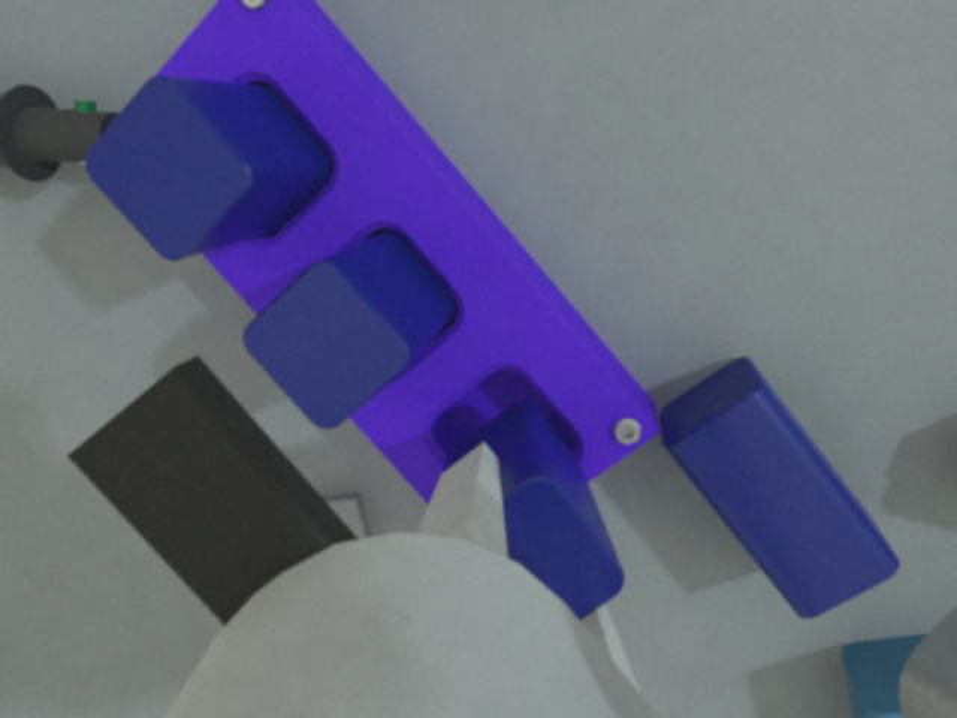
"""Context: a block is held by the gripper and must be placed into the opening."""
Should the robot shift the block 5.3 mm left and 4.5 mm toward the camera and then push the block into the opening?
No. Swing the block's back end 8° left and 9° away from the camera, pivoting on its tip. Roll it 4° counterclockwise, as seen from its back end. Then make that move, and guide it straight in.
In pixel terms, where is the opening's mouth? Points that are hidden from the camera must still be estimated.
[501, 441]
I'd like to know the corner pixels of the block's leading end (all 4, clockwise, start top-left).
[441, 458], [525, 397], [587, 478], [503, 537]
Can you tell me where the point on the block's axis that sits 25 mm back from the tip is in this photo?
[519, 505]
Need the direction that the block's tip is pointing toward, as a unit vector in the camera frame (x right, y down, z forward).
[0.00, -0.17, 0.98]
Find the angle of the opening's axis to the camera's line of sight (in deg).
25
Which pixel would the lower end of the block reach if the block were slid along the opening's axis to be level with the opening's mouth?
[516, 463]
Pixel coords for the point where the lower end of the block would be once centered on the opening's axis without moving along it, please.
[499, 445]
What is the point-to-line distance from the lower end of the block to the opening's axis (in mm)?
7.0
